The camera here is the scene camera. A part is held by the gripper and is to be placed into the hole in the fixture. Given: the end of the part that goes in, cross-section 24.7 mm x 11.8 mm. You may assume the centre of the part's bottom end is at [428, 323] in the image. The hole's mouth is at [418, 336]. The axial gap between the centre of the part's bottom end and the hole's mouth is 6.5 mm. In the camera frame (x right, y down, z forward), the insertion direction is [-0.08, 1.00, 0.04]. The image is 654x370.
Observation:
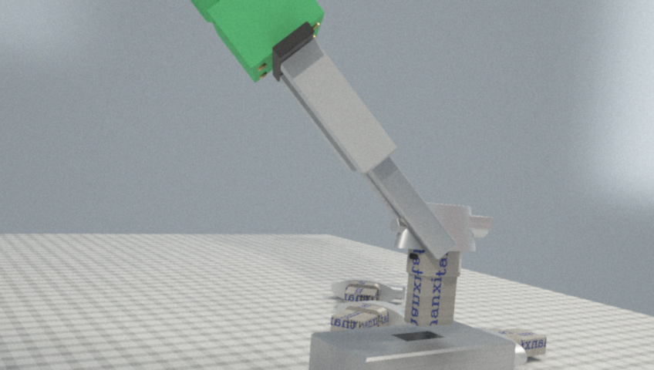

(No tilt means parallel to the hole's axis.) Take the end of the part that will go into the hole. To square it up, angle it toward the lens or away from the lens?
Away from the lens
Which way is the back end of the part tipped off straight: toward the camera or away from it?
The back end is tipped away from the camera.
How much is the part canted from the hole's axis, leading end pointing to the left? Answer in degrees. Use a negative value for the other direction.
1
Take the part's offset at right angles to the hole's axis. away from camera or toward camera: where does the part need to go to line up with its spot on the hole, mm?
toward camera, 4.1 mm
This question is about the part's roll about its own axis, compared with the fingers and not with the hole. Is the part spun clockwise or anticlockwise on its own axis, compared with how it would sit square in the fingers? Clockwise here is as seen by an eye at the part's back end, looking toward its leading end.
anticlockwise
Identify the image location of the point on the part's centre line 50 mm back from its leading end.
[437, 230]
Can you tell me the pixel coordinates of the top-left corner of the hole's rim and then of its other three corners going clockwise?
[390, 334], [428, 331], [445, 337], [406, 341]
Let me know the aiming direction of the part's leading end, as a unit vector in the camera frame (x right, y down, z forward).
[-0.09, 1.00, 0.00]
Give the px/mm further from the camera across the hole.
0.5
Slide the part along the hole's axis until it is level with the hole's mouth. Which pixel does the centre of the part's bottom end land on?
[427, 335]
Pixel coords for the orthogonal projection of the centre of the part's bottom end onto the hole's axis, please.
[419, 324]
